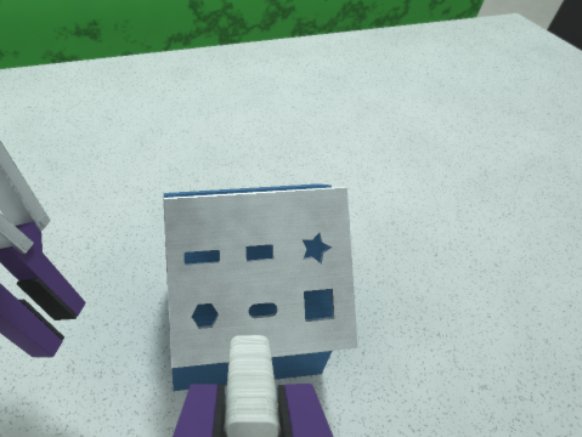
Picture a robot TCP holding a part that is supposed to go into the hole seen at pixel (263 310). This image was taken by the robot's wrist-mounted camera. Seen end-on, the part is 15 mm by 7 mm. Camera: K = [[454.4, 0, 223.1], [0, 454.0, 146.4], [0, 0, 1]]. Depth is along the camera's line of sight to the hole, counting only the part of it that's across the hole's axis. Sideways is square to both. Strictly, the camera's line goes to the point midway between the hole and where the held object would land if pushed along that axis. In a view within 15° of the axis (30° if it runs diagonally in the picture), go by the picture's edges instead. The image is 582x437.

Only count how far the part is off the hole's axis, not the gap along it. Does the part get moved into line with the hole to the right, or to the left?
right
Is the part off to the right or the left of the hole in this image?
The left
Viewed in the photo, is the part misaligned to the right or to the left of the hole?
Left
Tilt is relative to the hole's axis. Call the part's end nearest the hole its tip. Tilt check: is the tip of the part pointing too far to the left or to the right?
right
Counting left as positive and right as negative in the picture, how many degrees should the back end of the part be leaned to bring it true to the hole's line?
-9.5°
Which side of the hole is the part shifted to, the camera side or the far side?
The camera side, 14.3 mm.
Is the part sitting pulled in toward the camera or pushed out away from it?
Pulled in toward the camera, 14.3 mm.
